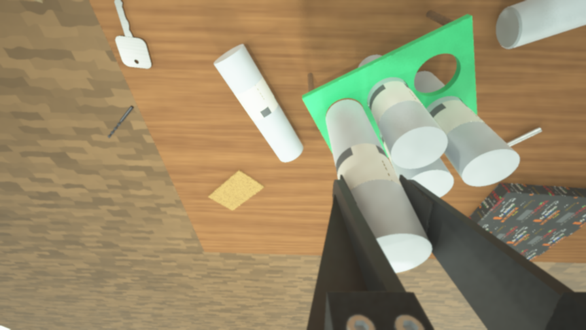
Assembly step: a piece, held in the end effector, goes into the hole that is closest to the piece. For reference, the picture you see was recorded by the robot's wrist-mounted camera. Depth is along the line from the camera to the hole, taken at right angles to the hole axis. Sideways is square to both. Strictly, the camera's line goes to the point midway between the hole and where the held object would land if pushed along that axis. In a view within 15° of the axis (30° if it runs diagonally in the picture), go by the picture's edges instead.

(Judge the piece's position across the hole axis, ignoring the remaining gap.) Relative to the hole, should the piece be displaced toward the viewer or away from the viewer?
Away from the viewer
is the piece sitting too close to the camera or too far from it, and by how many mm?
too close to the camera, 2.9 mm
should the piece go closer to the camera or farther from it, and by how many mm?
farther from the camera, 2.9 mm
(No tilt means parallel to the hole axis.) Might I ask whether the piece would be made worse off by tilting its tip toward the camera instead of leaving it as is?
No
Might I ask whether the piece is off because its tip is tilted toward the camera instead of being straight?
No
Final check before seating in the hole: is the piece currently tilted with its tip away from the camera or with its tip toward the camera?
It is tilted with its tip 2° away from the camera.
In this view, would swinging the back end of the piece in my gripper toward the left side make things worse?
No
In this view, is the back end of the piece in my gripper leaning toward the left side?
No
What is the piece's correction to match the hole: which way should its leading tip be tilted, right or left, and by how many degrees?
Right, 2 degrees
